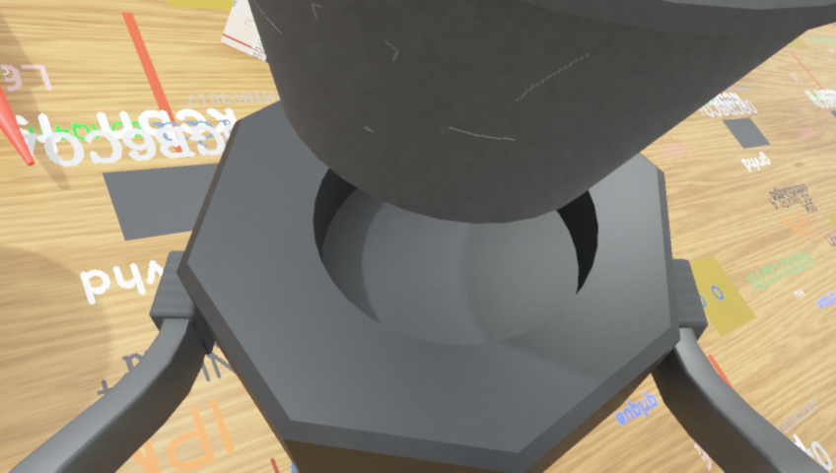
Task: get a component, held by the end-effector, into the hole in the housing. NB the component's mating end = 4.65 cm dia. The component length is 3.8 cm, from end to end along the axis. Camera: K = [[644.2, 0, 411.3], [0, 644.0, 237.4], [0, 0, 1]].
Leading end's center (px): (449, 85)
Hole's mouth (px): (455, 212)
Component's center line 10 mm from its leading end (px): (469, 24)
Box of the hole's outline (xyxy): [313, 110, 598, 343]
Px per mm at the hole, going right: 5.6
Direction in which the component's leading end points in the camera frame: [-0.20, 0.57, 0.80]
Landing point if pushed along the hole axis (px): (437, 219)

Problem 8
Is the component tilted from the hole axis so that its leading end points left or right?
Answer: Left

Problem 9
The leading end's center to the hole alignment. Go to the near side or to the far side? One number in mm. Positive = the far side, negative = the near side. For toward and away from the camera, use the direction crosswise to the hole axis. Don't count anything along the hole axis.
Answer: +2

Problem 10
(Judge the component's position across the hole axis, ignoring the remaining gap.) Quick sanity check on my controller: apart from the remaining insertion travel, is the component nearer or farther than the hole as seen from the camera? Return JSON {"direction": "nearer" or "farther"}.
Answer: {"direction": "nearer"}

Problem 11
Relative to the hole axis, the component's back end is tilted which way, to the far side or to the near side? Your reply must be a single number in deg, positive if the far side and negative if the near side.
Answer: +4.0
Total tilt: 10.7°
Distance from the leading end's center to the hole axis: 4 mm
